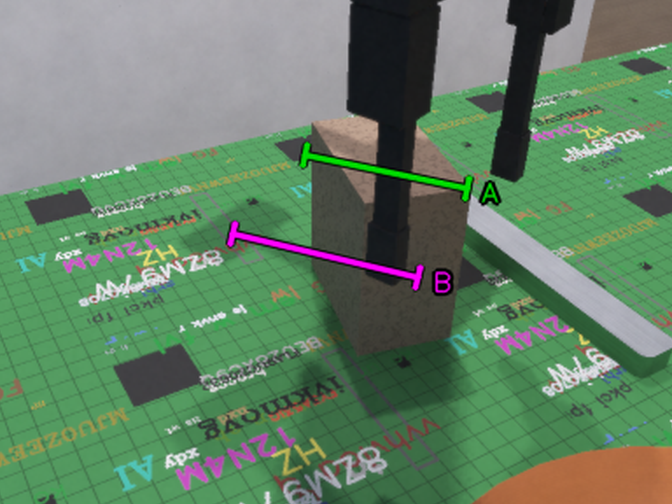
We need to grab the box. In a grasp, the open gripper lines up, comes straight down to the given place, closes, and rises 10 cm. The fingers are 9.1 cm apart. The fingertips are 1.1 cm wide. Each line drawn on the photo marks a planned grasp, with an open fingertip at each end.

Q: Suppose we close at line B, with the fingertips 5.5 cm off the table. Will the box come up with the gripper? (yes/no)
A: no
